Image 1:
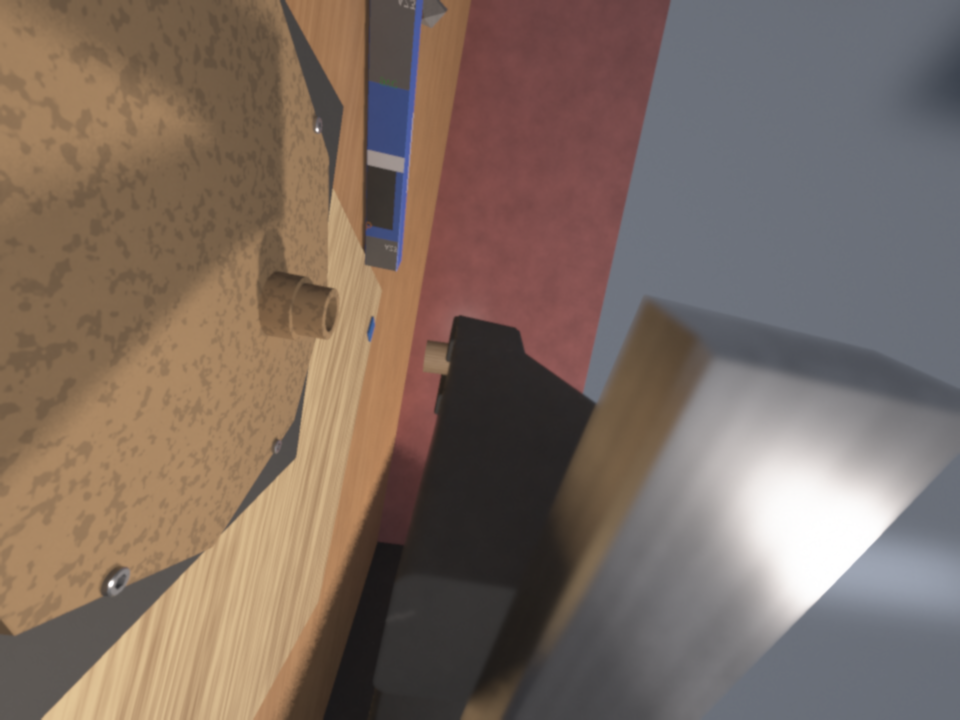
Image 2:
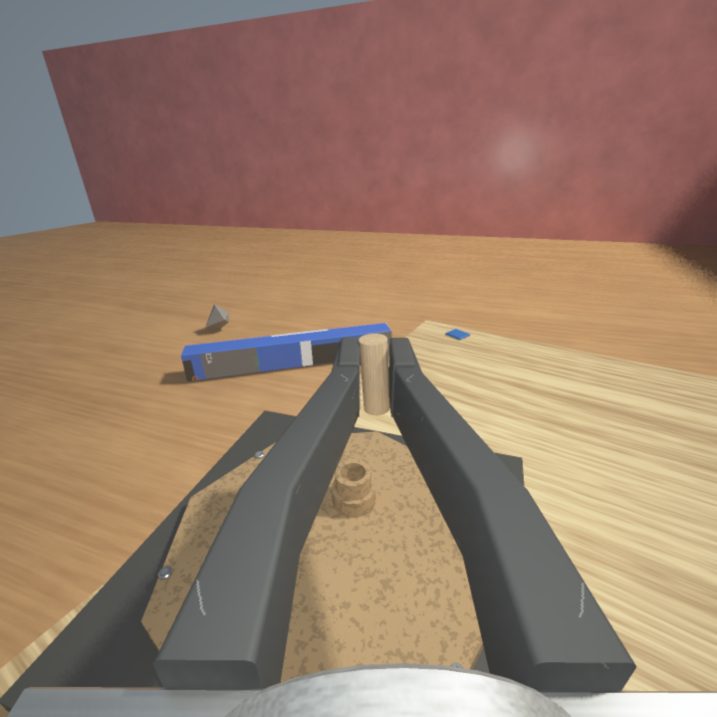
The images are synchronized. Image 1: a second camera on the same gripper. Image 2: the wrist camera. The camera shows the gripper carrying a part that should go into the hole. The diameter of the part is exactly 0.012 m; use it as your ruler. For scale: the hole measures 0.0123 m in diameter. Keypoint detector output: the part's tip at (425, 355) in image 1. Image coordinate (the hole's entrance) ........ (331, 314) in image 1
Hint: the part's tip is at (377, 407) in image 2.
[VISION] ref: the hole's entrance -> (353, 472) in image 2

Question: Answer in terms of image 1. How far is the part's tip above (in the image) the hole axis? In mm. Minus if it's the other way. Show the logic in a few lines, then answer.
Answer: Leading end at (425, 355), hole at (331, 314)
Gap along the axis ≈ 33.2 mm
Pushed straight in, it lands at (335, 339)
Its miss has a component of 24.1 px toward the bottom of the picture
Scale that way ≈ 2.84 px/mm
Offset = 24.1 / 2.84 = 8.5 mm
=> -8.5
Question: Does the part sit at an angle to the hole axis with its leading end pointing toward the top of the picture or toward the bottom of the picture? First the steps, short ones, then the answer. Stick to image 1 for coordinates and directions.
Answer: Leading end at (425, 355)
10 mm back along its center line: (451, 359)
If it were straight, that would be at (451, 360)
The difference has a component of 1.3 px toward the top of the picture
At about 2.66 px/mm, that's 1.3 / 2.66 = 0.5 mm
Its rear end leans asin(0.5 / 10) = 3° that way, so its leading end points toward the bottom of the picture
=> Down
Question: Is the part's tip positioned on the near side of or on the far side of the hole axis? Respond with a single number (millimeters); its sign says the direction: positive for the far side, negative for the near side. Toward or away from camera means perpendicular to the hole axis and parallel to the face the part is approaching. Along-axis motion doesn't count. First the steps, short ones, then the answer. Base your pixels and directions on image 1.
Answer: Image 1: leading end at (425, 355), hole at (331, 314)
Image 2: leading end at (377, 407), hole at (353, 472)
Let g be the gap along the axis, d the offset away from image 1's camera, and s the offset downward in image 1
s ≈ 8.5 mm
In image 1 it looks 34.6 mm out along the axis: 0.96 g + 0.27 d - 0.01 s = 34.6
In image 2 it looks 12.2 mm across the axis (right is positive): 0.46 d + 0.89 s = 12.2
Solving: g = 33.3 mm, d = 10.1 mm
=> 10.1
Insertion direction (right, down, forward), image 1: [-0.98, -0.18, -0.10]
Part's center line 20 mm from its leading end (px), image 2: (374, 369)
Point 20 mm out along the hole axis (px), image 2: (351, 439)
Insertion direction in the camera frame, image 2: [0.02, 0.90, 0.44]
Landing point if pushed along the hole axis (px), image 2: (377, 463)
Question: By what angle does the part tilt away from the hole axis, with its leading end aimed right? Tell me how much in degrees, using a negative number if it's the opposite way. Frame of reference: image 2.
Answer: 2
